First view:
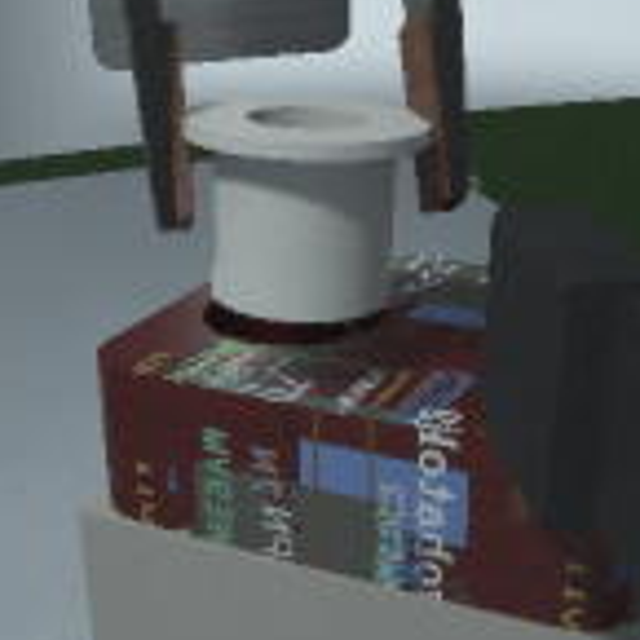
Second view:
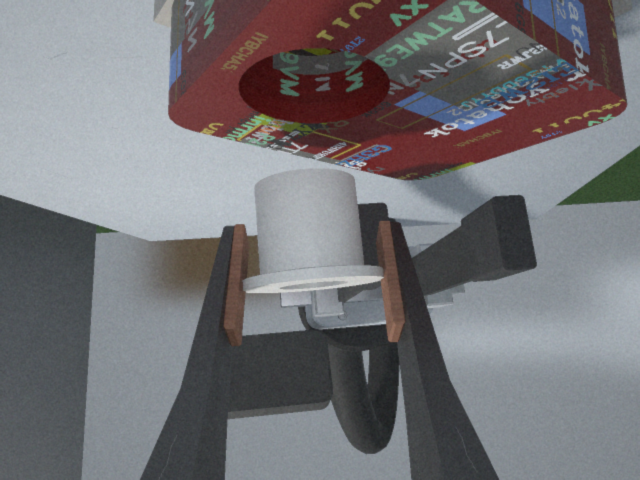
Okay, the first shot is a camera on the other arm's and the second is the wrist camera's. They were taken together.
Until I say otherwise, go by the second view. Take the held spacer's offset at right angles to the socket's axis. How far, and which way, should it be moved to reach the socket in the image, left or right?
2.3 mm right
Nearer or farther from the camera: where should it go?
nearer
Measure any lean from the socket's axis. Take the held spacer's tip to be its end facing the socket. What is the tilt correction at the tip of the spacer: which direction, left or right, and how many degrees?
Right, 4°
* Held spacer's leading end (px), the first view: (300, 291)
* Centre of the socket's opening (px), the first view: (294, 311)
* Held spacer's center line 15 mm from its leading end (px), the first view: (304, 175)
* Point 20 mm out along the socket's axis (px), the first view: (290, 177)
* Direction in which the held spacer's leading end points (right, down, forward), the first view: [-0.01, 0.94, 0.34]
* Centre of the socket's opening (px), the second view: (314, 91)
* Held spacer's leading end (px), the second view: (304, 185)
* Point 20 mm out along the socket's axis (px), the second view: (317, 200)
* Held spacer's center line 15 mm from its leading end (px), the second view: (310, 252)
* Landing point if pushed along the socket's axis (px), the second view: (303, 139)
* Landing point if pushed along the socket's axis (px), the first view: (302, 370)
